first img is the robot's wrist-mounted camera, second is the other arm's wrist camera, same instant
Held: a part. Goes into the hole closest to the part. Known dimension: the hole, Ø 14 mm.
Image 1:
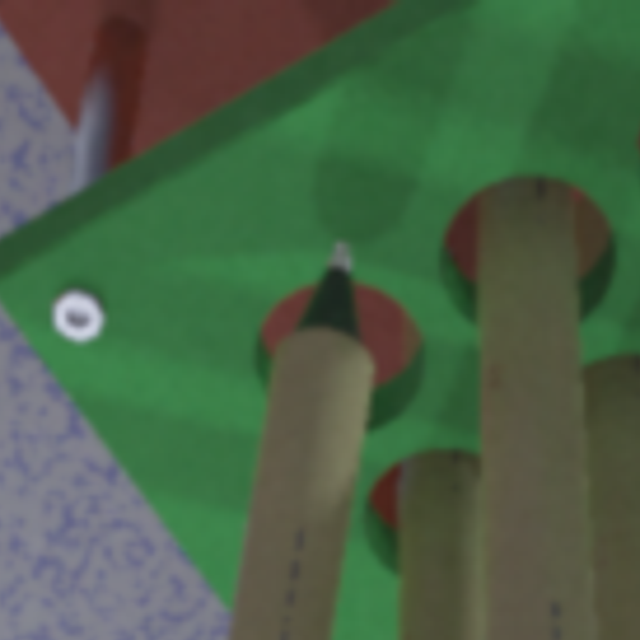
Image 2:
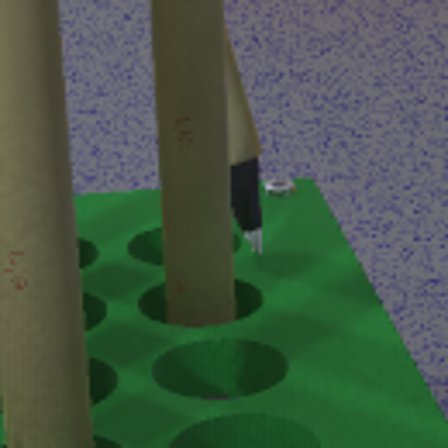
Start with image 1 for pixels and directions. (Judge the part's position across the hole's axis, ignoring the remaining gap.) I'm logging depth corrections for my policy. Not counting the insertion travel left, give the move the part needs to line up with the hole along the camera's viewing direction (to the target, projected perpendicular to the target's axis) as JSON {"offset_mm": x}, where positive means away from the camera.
{"offset_mm": 9.9}
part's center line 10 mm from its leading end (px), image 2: (235, 172)
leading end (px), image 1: (342, 246)
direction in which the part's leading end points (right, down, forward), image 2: [0.27, 0.95, 0.18]
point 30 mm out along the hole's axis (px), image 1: (329, 581)
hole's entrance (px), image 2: (184, 244)
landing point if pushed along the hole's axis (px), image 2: (259, 254)
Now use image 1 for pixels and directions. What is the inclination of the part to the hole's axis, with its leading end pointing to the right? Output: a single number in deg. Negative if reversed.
5
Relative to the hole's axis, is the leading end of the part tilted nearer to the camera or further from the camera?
nearer
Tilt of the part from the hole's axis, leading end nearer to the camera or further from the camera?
nearer
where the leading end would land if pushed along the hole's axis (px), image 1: (342, 244)
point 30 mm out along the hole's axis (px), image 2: (171, 0)
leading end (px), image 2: (259, 252)
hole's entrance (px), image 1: (340, 360)
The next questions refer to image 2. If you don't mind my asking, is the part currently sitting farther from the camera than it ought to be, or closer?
closer
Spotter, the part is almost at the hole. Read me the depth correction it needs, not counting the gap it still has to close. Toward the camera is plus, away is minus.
-4.3 mm
